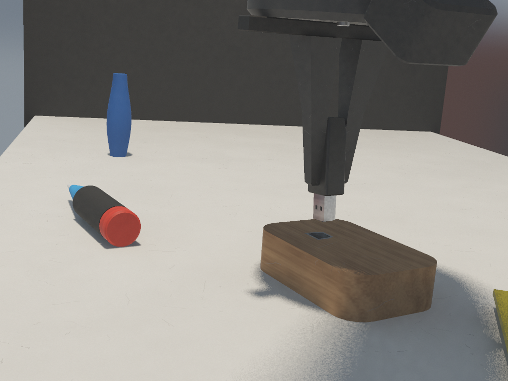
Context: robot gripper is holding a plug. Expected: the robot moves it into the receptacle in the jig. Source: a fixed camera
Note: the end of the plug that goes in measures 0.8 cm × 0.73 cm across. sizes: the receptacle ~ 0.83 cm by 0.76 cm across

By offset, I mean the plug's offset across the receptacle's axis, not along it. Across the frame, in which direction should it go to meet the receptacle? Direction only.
left
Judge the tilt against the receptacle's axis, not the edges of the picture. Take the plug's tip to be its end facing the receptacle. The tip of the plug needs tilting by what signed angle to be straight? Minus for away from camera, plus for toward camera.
-4.0°
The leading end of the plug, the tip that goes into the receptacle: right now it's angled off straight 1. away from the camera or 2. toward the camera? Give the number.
2
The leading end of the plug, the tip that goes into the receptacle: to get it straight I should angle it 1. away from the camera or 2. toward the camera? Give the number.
1
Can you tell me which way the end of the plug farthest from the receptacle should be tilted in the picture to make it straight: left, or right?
Right
